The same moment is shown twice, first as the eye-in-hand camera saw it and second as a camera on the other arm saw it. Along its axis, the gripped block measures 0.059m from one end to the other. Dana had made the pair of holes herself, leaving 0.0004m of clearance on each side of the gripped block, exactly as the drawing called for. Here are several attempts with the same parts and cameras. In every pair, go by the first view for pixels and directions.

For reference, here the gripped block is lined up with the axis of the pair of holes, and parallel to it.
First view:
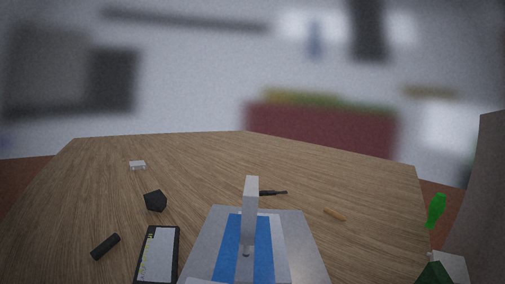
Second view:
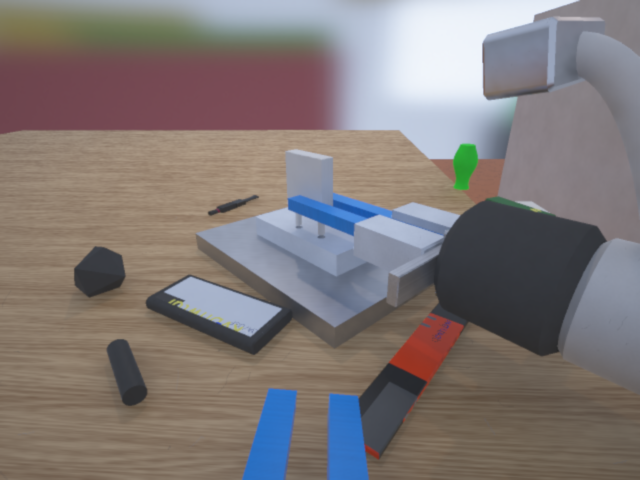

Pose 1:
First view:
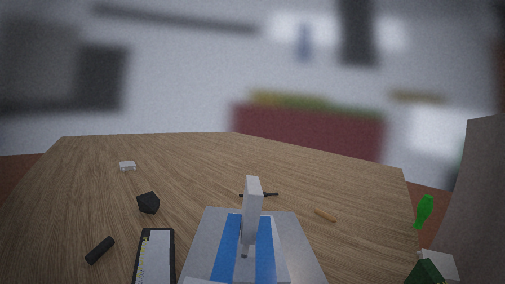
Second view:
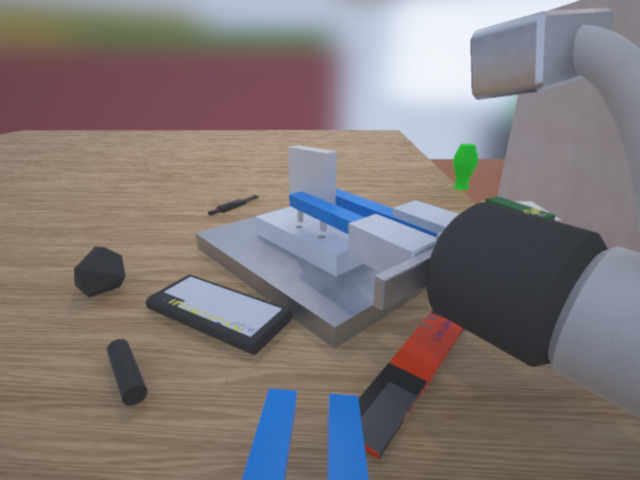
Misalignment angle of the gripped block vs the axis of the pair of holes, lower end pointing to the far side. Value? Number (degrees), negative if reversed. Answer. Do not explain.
-1.3
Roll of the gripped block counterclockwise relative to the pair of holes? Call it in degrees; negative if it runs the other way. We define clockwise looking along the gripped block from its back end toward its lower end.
0.8
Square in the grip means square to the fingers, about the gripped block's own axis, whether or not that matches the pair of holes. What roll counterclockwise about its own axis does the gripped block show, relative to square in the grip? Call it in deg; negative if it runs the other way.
4.8
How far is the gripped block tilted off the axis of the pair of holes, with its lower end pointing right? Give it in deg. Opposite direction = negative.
-2.3
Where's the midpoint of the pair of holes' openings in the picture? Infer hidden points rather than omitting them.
[244, 245]
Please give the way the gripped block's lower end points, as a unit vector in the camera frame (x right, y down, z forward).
[-0.14, 0.98, 0.13]

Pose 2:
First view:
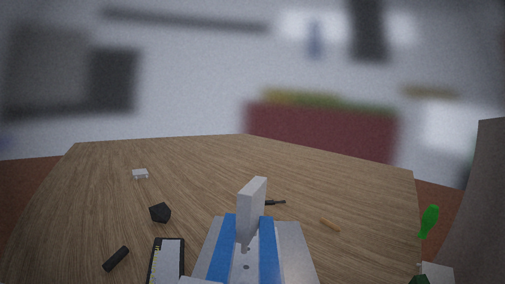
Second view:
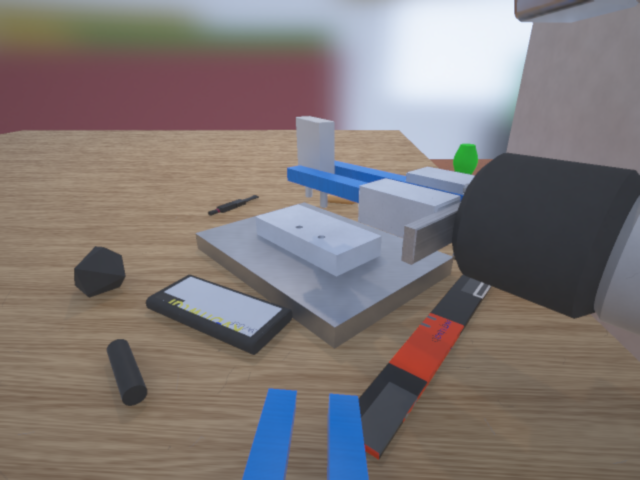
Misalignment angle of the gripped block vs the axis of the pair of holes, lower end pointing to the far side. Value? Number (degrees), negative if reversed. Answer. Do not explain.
-0.5
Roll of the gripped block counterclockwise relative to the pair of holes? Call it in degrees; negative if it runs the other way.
-17.3
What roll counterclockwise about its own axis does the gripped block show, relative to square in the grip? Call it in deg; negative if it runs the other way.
-17.3
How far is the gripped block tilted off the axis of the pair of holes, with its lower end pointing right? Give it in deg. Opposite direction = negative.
0.5
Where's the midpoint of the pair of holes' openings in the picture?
[246, 257]
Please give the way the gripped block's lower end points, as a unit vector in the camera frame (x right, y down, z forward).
[-0.07, 0.99, 0.16]

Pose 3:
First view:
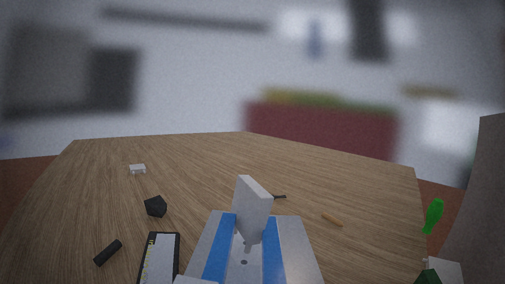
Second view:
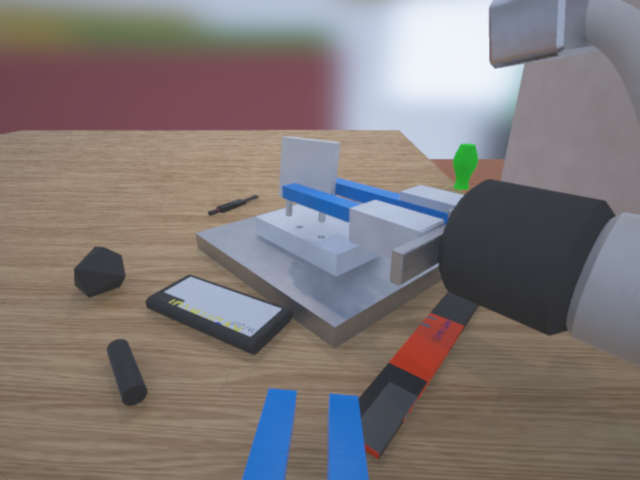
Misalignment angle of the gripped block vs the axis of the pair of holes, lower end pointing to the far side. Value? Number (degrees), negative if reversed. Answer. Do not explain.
0.0
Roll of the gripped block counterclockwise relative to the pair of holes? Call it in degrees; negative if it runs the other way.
28.8
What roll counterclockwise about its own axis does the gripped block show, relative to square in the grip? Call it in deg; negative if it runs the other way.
28.8
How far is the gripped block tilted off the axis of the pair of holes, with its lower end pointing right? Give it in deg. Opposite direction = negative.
-7.8
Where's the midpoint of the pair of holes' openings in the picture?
[244, 252]
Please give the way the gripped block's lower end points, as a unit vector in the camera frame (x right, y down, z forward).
[-0.21, 0.96, 0.17]
